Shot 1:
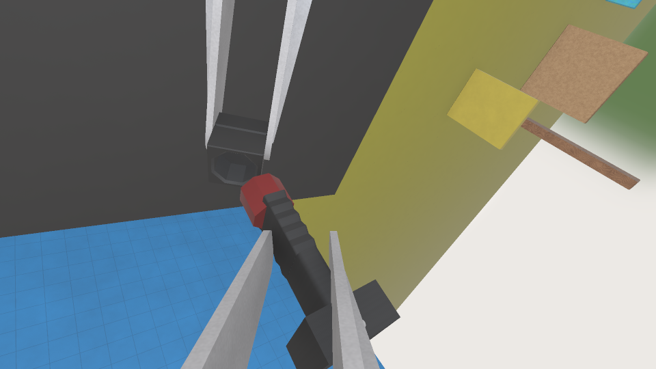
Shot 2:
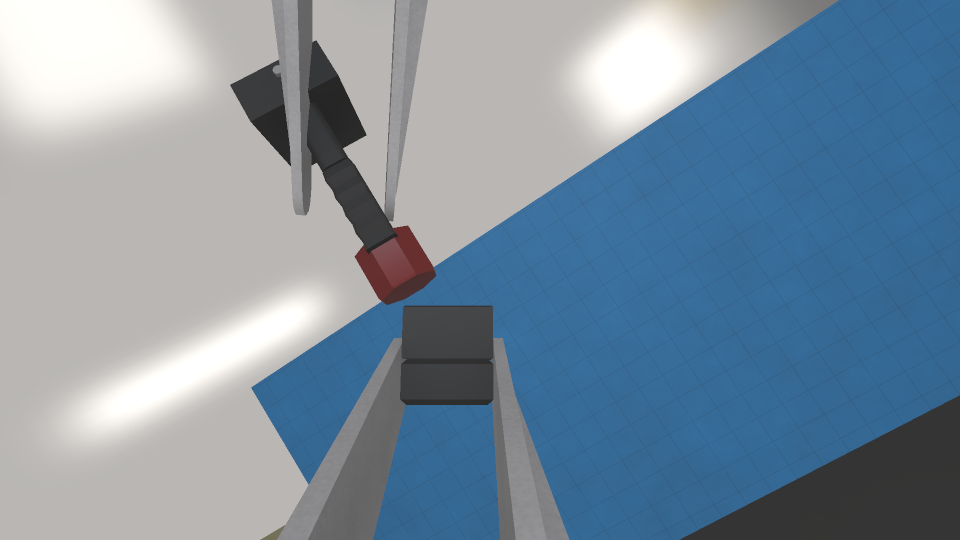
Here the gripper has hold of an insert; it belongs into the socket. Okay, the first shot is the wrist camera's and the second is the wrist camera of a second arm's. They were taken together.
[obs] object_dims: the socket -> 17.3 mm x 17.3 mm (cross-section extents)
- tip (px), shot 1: (258,187)
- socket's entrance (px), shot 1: (234,169)
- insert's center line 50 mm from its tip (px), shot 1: (316,292)
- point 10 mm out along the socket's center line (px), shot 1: (229,186)
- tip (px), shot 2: (410,288)
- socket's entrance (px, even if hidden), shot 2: (450,310)
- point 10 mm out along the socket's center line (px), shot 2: (450,275)
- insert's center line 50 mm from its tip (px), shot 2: (328,150)
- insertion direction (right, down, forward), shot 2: [0.00, 0.98, -0.21]
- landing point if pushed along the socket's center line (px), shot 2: (409,311)
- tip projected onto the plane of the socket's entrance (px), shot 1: (261,176)

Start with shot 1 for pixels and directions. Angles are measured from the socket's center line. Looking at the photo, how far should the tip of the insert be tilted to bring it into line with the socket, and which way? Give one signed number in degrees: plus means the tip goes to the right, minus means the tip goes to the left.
32°

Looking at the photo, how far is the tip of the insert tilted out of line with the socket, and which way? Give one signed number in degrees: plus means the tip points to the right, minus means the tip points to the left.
-32°

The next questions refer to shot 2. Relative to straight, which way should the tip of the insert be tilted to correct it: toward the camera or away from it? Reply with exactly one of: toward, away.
away

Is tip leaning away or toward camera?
toward

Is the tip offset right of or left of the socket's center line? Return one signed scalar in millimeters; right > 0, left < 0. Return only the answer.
-11

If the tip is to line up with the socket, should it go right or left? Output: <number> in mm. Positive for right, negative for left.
+11

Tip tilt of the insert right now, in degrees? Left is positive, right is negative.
-31°

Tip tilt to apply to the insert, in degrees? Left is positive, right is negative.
+31°
